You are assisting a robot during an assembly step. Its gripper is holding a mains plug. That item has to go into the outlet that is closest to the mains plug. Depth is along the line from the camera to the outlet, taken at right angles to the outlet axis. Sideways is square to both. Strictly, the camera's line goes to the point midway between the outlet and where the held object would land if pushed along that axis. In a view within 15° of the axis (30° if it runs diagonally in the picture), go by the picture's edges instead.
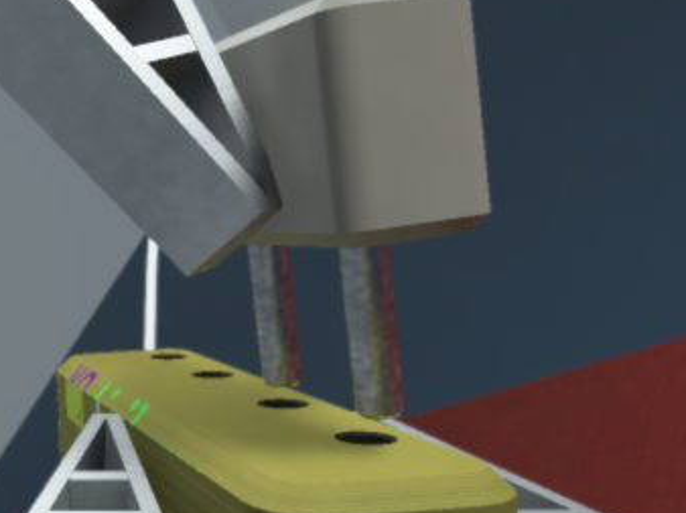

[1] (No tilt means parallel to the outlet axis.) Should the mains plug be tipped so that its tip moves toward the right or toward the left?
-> Its tip should move toward the left.
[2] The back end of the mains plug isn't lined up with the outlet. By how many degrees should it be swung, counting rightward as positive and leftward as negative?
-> +4°
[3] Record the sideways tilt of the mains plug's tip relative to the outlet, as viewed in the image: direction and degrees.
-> Right, 4°
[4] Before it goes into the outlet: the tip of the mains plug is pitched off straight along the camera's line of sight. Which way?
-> Away from the lens
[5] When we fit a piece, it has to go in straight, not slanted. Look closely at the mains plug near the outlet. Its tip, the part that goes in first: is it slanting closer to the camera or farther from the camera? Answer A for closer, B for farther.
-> B
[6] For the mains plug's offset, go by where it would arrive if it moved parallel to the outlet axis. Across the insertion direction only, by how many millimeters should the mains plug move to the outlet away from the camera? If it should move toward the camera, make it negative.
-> +6.9 mm
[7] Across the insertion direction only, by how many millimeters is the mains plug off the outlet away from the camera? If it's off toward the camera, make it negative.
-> -6.9 mm
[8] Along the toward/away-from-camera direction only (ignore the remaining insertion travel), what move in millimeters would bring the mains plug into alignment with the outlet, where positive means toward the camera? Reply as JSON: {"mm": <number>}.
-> {"mm": -6.9}
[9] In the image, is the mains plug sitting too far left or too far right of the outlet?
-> Right
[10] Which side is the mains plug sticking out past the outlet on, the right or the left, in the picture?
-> right
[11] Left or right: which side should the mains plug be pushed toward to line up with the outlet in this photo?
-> left
